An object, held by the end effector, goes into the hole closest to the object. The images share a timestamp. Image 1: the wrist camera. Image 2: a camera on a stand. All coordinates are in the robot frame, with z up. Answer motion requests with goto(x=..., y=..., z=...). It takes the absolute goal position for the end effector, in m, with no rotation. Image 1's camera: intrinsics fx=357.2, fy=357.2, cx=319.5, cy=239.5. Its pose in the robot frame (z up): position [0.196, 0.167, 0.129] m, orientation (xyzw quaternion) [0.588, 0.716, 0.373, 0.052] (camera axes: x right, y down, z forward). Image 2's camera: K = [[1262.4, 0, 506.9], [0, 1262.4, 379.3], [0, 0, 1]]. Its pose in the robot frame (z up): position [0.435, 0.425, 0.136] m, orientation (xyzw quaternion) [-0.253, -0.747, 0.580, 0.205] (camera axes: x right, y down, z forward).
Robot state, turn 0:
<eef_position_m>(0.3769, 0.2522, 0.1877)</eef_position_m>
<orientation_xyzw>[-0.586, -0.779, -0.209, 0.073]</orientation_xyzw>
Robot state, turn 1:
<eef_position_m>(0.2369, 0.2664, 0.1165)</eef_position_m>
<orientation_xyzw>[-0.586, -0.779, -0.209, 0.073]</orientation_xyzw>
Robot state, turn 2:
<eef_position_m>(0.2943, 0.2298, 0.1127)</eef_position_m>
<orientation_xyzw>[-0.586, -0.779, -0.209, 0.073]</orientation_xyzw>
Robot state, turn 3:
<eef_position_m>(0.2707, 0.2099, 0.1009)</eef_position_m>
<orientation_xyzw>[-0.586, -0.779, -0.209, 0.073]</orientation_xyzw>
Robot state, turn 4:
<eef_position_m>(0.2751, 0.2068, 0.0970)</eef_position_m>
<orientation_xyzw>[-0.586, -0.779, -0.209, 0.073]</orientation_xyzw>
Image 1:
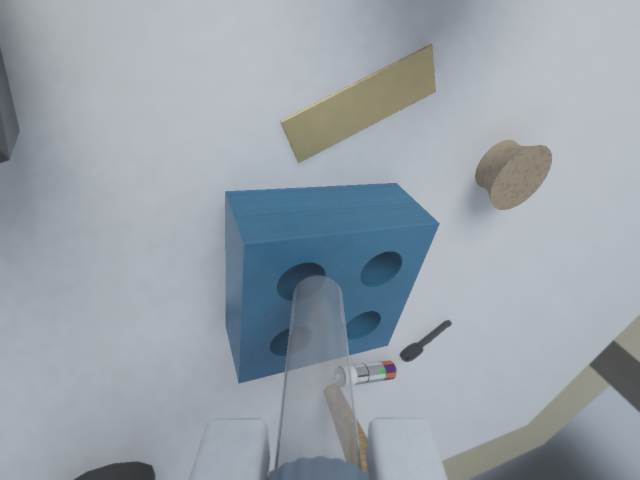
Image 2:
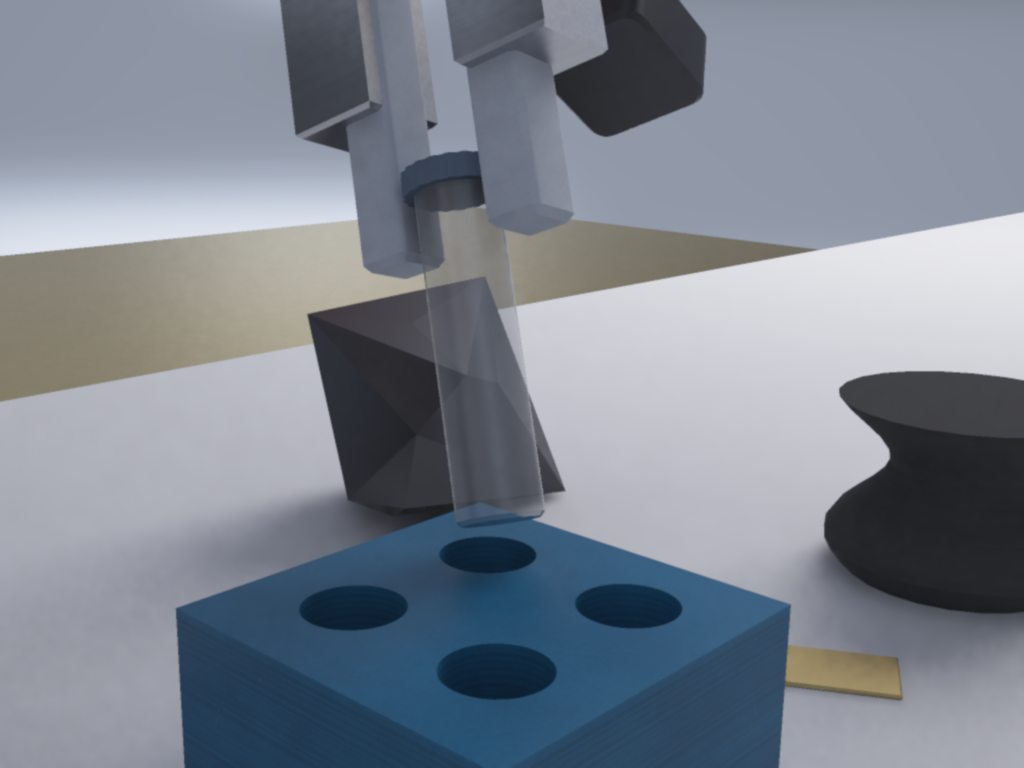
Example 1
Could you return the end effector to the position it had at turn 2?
goto(x=0.2943, y=0.2298, z=0.1127)

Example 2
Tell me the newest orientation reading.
[-0.586, -0.779, -0.209, 0.073]

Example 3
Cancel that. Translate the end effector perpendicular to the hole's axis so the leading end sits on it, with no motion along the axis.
goto(x=0.2758, y=0.2032, z=0.0970)
